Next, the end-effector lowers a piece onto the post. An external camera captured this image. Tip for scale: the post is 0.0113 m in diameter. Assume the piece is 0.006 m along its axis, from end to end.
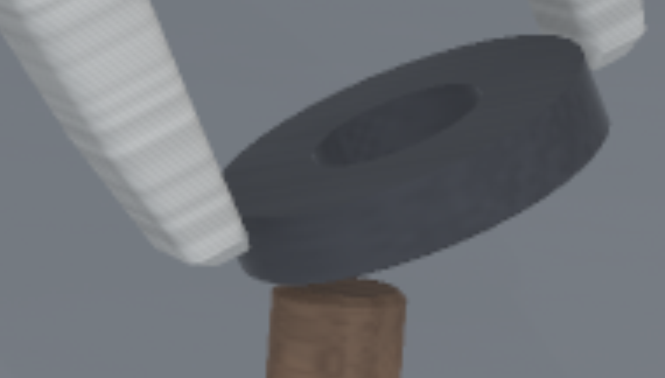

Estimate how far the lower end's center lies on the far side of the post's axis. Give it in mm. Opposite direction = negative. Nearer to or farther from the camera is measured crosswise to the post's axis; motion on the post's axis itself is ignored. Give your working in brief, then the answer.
Lower end at (423, 192), post at (339, 286)
Gap along the axis ≈ 8.8 mm
Pushed straight on, it lands at (415, 297)
Its miss has a component of 5.7 px to the near side
Scale that way ≈ 2.13 px/mm
Offset = 5.7 / 2.13 = 2.7 mm
Final answer: -2.7

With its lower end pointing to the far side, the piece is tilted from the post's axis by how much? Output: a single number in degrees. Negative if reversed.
10

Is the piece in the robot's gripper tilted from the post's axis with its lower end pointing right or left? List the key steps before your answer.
Lower end at (423, 192)
10 mm back along its center line: (380, 85)
If it were straight, that would be at (433, 72)
The difference has a component of 52.3 px left
At about 12.31 px/mm, that's 52.3 / 12.31 = 4.2 mm
Its top leans asin(4.2 / 10) = 25° that way, so its lower end points right
Final answer: Right
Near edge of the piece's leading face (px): (434, 254)
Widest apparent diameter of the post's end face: 117 px
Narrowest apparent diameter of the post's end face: 21 px
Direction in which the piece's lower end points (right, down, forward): [0.40, 0.87, 0.28]
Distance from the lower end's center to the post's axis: 6.9 mm
